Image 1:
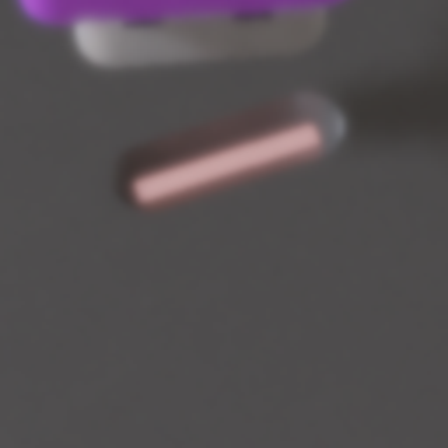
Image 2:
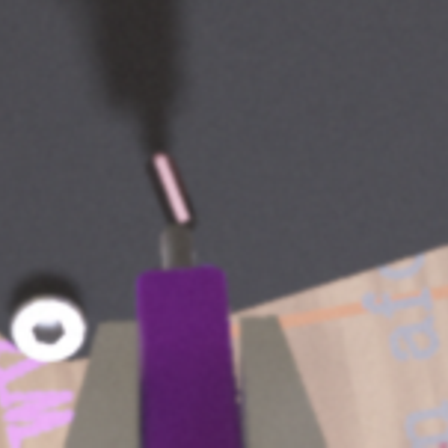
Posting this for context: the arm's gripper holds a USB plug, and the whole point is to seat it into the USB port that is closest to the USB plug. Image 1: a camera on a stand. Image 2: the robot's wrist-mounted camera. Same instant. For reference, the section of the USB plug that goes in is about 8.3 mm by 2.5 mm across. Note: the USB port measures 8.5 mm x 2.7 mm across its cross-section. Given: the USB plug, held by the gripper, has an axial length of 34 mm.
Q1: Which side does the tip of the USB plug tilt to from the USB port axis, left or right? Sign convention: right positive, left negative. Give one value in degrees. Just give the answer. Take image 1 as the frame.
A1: +2
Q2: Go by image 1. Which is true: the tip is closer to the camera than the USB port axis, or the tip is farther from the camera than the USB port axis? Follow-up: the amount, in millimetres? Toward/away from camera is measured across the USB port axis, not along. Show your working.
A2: Image 1: tip at [201, 30], USB port at [227, 151]
Image 2: tip at [177, 264], USB port at [172, 194]
Let g be the gap along the axis, d the offset away from image 1's camera, and s the offset to the right in image 1
s ≈ -0.7 mm
In image 1 it looks 4.1 mm out along the axis: 0.49 g + 0.87 d = 4.1
In image 2 it looks 0.3 mm across the axis (right is positive): -1.0 d + 0.01 s = 0.3
Solving: g = 8.9 mm, d = -0.3 mm
=> closer, 0.3 mm
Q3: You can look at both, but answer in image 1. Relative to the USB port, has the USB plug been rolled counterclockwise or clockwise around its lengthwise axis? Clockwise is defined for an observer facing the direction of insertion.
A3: clockwise
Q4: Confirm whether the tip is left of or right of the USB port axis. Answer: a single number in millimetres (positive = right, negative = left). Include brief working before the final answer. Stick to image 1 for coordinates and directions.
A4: Tip at [201, 30], USB port at [227, 151]
Gap along the axis ≈ 8.9 mm
Pushed straight in, it lands at [207, 159]
Its miss has a component of 19.9 px left
Scale that way ≈ 28.49 px/mm
Offset = 19.9 / 28.49 = 0.7 mm
=> -0.7
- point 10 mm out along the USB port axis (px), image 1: [221, 5]
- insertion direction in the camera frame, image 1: [0.03, 0.43, 0.90]
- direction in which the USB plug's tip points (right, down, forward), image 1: [0.06, 0.40, 0.91]
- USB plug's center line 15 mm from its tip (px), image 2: [187, 392]
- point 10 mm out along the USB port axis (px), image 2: [174, 265]
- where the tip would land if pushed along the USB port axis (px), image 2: [175, 201]
